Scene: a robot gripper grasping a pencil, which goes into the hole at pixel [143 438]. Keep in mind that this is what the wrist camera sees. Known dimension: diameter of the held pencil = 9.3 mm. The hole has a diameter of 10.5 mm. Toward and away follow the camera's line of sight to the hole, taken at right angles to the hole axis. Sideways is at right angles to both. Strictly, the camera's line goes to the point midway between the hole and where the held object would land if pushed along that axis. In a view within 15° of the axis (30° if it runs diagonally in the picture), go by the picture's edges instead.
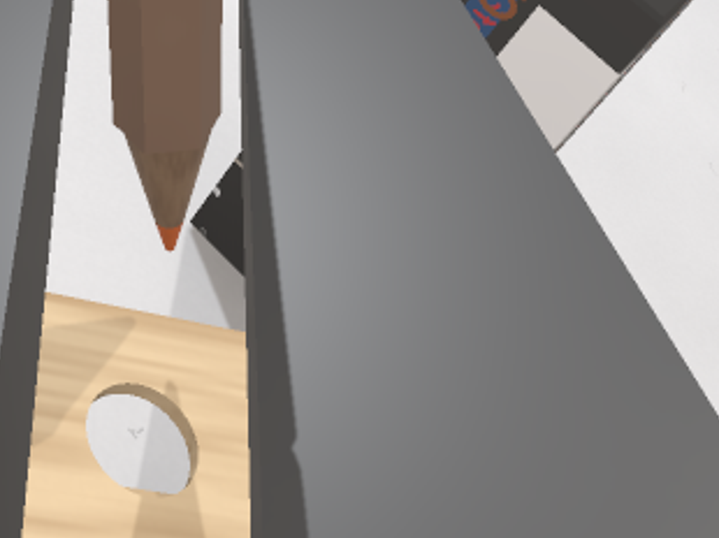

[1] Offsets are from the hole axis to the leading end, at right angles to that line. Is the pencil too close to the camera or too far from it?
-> Too far
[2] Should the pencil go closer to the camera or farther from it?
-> Closer
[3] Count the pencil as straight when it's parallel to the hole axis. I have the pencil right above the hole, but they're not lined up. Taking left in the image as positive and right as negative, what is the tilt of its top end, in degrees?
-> 24.0°
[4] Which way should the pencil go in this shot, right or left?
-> It should go right.
